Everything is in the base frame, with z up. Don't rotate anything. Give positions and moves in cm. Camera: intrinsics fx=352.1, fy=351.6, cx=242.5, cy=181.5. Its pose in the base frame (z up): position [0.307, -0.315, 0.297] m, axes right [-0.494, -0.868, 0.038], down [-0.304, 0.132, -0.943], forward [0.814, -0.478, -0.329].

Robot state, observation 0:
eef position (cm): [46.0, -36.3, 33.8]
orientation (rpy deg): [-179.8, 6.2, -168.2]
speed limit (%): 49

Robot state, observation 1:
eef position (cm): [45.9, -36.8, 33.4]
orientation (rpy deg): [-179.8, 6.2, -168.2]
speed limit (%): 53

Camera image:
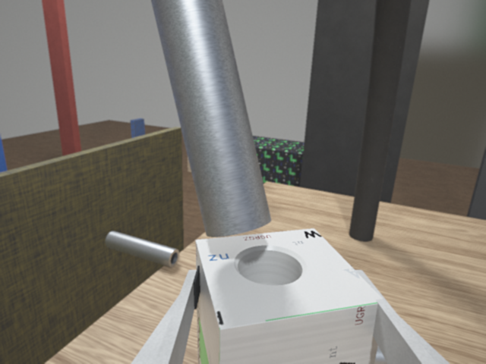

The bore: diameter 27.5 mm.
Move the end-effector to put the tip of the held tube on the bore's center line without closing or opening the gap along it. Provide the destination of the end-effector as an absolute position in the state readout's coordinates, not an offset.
[45.2, -38.0, 33.4]
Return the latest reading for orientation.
[-179.8, 6.2, -168.2]
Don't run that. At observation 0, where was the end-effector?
[46.0, -36.3, 33.8]
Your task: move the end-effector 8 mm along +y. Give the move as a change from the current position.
[0.0, 0.8, 0.0]
